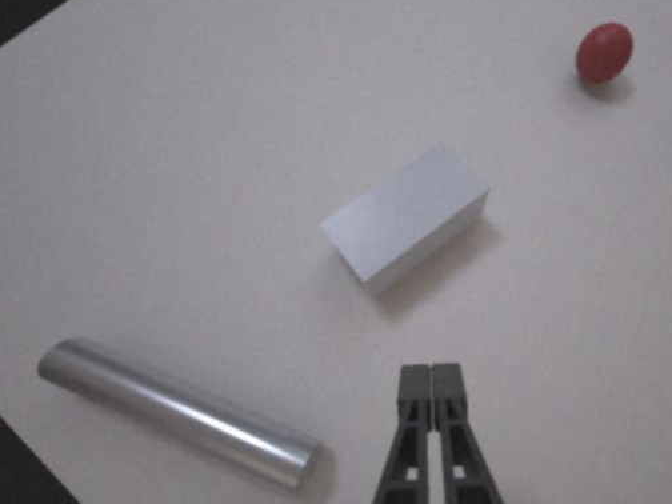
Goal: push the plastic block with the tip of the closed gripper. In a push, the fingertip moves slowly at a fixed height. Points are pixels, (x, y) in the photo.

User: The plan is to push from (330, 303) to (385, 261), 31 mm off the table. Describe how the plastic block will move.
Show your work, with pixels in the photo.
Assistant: In the photo, it goes mostly right.
The center of mass is at (407, 219). Projected to the push's height, it's at (406, 209).
The push's line passes below the center of mass.
Pushing right, below the center of mass, turns it counterclockwise.
Answer: It slides, and turns counterclockwise by about 10° (seen from above).
